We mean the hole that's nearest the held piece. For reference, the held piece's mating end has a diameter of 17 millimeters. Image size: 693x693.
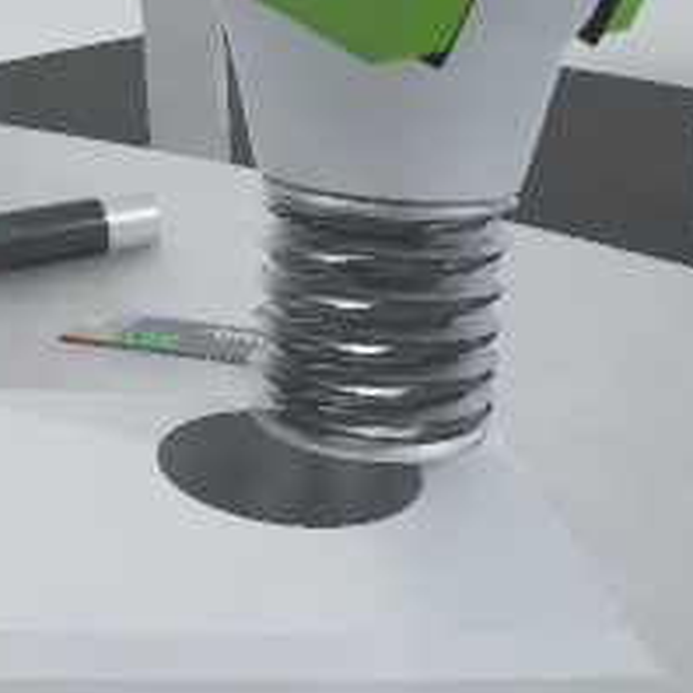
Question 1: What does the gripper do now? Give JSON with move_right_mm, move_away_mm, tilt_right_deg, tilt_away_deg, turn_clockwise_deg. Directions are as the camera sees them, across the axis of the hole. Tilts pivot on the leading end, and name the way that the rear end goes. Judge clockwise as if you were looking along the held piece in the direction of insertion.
{"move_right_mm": -4.8, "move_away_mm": -5.0, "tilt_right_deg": 3, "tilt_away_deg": -2, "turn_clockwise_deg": 0}
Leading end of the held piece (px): x=369, y=420
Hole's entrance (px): x=290, y=463
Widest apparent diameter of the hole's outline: 268 px
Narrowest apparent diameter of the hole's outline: 114 px
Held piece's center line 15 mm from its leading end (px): x=386, y=203
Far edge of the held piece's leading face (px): x=371, y=382
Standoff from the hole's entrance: 1.7 mm
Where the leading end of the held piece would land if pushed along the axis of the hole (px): x=366, y=443
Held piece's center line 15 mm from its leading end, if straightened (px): x=396, y=205
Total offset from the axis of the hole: 6.9 mm
